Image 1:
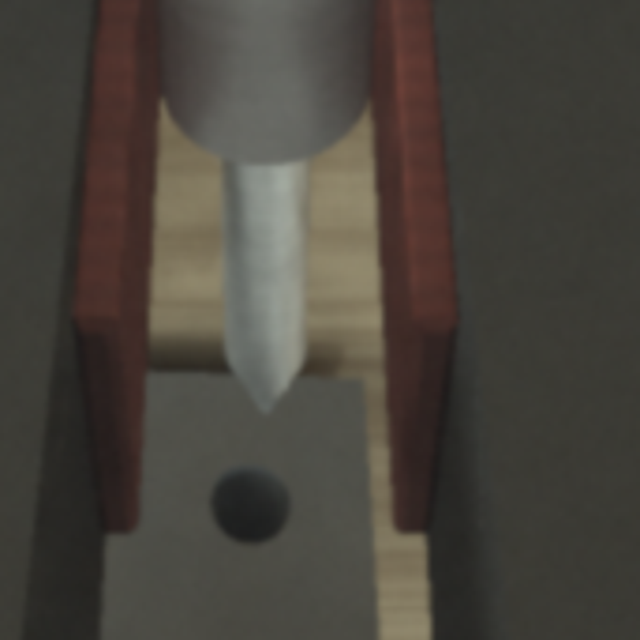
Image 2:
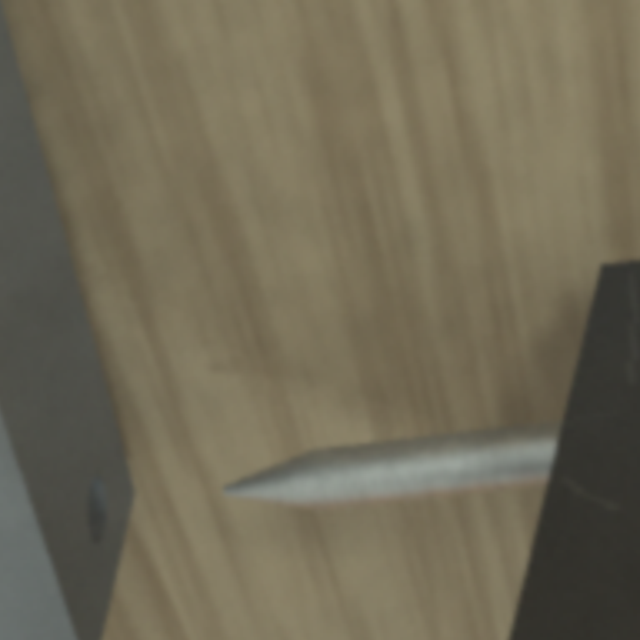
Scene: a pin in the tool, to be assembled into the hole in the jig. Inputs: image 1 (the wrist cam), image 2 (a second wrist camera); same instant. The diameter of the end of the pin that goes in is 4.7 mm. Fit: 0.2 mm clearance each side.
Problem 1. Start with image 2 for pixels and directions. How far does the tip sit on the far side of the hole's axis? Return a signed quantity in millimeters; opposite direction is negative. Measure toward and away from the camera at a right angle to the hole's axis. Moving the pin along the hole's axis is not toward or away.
1
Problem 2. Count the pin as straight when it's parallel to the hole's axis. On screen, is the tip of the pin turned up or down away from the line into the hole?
down
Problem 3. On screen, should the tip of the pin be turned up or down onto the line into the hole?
up
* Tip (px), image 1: (265, 407)
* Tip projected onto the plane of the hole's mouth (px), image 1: (249, 477)
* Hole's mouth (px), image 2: (97, 509)
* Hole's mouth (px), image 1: (250, 503)
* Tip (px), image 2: (224, 490)
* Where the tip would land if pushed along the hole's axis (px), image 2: (101, 492)
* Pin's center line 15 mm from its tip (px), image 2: (416, 468)
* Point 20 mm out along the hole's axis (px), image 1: (287, 347)
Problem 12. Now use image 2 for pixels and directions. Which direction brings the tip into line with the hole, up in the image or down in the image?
Down
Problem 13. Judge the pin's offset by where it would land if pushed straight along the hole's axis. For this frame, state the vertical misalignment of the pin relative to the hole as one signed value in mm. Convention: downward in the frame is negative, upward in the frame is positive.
+1 mm
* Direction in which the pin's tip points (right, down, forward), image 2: [-0.99, 0.12, 0.10]
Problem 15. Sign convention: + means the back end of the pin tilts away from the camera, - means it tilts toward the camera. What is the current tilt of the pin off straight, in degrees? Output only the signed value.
-4
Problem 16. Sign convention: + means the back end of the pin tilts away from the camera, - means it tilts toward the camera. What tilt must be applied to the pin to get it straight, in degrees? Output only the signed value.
+4
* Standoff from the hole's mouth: 10 mm
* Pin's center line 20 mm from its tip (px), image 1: (265, 219)
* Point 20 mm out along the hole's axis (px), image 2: (358, 504)
